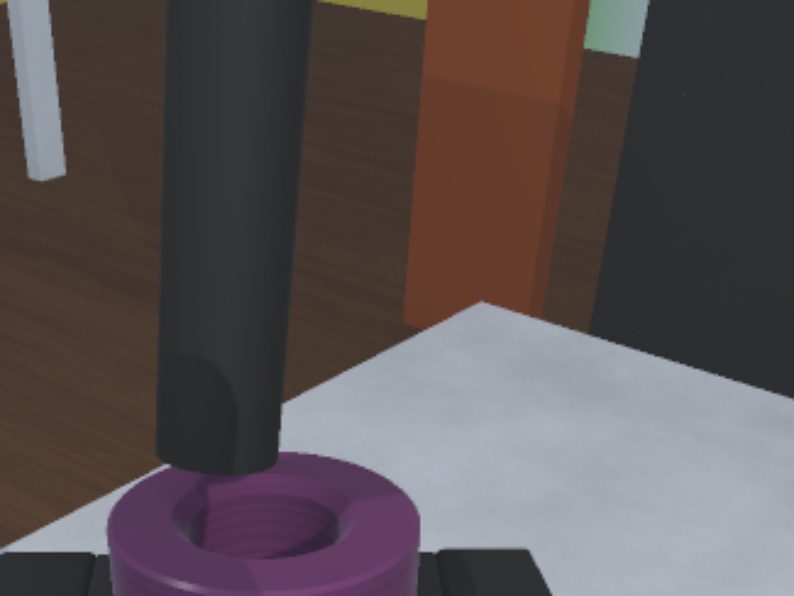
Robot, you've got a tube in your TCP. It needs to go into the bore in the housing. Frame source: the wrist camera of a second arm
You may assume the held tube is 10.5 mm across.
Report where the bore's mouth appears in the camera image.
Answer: (264, 513)
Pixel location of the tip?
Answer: (216, 454)
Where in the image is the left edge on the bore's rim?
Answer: (185, 515)
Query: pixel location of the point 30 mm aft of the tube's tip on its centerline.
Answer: (237, 63)
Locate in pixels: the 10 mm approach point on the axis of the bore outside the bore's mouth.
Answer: (261, 401)
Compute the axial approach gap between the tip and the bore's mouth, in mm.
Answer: 3.6 mm
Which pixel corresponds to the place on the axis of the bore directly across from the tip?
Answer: (263, 474)
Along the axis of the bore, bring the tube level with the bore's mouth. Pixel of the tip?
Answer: (218, 492)
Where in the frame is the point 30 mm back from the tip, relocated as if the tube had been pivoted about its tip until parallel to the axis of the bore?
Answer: (199, 64)
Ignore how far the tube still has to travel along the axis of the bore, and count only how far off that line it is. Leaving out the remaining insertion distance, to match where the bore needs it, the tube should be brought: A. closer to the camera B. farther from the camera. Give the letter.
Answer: A
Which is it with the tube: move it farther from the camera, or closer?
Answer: Move it closer to the camera, 4.2 mm.
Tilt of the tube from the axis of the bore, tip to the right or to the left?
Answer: left
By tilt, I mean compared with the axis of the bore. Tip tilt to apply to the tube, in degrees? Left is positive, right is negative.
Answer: -5°
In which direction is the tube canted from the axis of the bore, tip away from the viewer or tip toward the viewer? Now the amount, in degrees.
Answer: toward, 6°
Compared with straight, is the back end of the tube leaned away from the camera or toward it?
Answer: Away from the camera
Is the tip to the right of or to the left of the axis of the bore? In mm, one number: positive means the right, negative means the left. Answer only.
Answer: -3.9
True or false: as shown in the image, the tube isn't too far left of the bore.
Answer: False
